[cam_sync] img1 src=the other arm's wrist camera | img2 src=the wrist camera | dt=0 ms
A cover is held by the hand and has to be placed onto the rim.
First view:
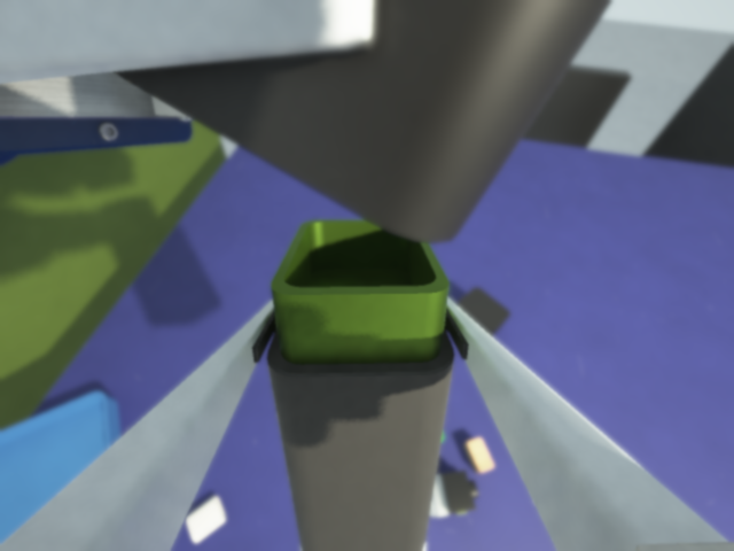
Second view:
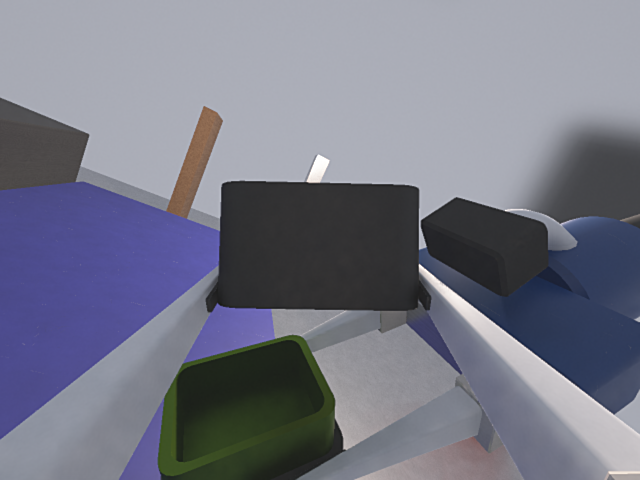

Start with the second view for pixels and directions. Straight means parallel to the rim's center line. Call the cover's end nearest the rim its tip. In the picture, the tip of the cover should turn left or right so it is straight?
right
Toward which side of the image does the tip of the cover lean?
Left
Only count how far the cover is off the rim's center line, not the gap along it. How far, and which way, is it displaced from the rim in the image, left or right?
26 mm right
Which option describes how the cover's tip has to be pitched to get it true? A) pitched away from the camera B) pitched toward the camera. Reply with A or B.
A
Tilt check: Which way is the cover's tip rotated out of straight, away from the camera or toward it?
The tip is rotated 24° toward the camera.
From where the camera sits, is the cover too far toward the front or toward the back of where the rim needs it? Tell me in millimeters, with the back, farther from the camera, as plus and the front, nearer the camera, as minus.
+6 mm
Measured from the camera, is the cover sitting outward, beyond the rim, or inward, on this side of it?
Outward
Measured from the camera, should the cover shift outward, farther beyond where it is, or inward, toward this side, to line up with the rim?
Inward
